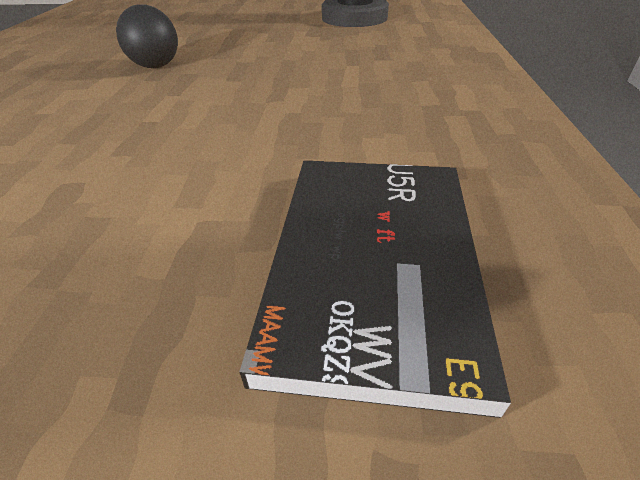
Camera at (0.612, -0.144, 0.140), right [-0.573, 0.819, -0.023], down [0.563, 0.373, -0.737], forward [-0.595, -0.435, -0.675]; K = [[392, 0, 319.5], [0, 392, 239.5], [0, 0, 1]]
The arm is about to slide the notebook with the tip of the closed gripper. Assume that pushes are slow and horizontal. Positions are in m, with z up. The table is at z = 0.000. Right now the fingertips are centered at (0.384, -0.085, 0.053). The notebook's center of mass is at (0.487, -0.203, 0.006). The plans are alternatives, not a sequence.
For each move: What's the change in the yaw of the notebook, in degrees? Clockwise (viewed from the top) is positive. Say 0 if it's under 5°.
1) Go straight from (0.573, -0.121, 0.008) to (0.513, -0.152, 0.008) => -9
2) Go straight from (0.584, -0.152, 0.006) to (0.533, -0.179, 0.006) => 0
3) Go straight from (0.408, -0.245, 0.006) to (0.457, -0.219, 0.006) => 0
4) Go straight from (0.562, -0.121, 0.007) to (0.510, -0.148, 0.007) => -11
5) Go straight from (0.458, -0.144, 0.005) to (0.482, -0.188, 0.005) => 0
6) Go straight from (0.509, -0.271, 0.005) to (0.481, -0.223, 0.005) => 20
